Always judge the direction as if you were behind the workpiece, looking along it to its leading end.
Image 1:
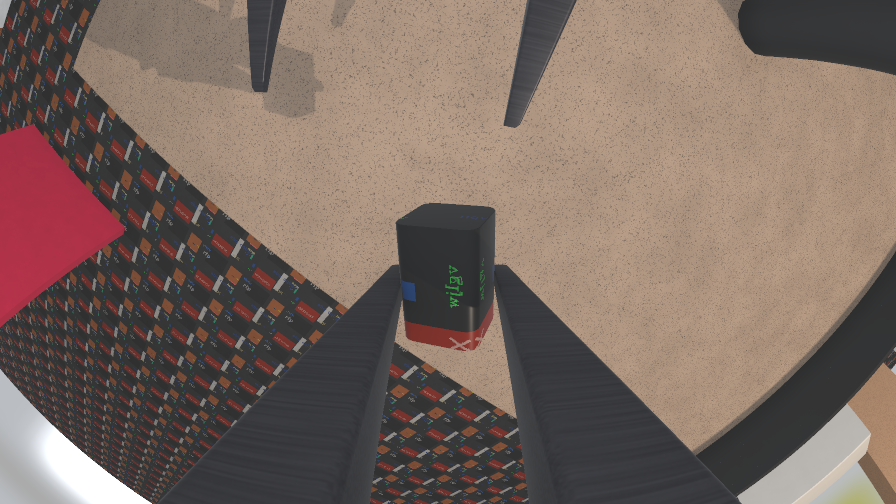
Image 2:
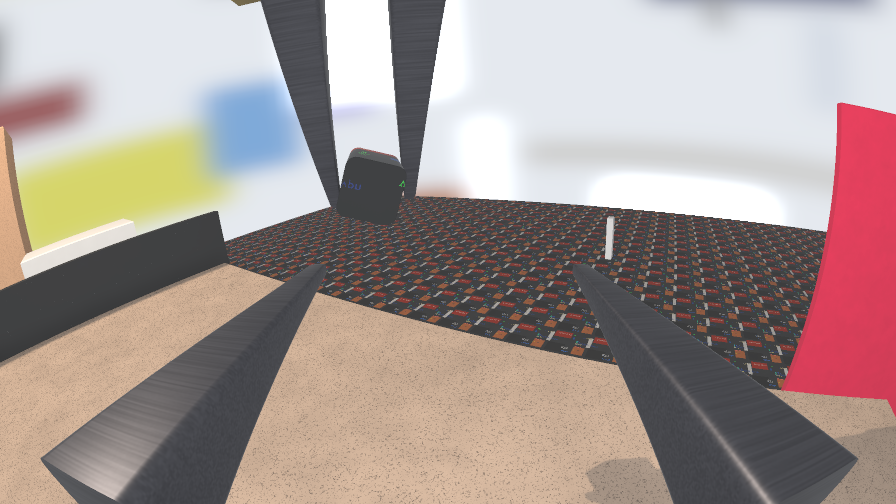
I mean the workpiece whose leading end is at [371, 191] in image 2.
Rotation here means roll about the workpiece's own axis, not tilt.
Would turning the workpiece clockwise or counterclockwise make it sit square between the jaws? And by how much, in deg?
Clockwise, 20 degrees

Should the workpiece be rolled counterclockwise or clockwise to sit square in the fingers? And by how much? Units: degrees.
Clockwise, 20 degrees

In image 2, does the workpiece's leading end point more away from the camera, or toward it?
Toward
